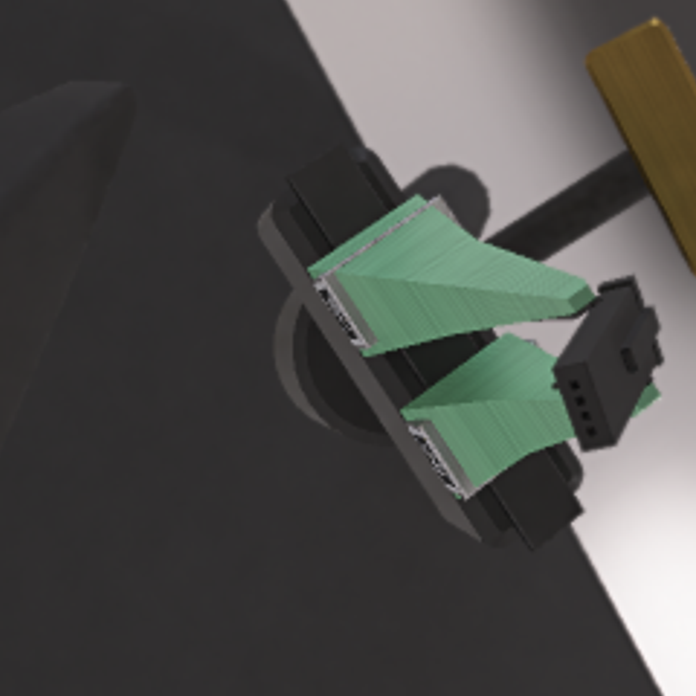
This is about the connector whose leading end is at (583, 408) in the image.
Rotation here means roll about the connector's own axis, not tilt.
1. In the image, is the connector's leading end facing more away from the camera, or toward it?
Toward
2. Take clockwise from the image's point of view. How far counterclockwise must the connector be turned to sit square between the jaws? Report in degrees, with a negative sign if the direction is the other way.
16
